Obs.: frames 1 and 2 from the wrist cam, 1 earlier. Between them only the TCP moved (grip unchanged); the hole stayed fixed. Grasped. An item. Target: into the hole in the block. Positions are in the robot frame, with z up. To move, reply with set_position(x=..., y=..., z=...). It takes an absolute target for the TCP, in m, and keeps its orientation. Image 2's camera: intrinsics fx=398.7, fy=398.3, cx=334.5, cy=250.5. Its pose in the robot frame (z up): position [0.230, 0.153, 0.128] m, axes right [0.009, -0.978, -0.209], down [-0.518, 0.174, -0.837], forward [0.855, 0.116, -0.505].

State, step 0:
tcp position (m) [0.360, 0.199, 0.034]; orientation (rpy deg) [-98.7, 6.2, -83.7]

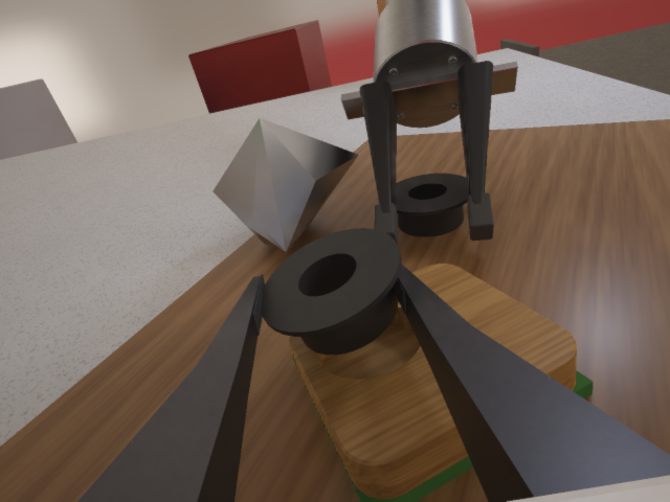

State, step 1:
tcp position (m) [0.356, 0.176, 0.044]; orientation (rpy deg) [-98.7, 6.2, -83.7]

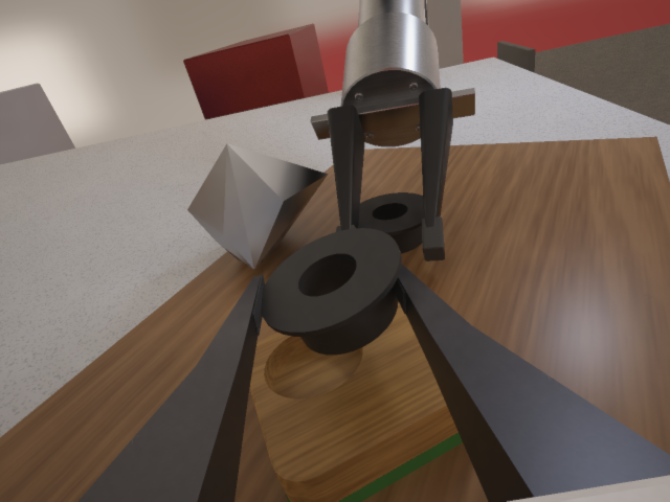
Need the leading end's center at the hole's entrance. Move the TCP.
set_position(x=0.352, y=0.193, z=0.027)
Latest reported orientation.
[-98.7, 6.2, -83.7]
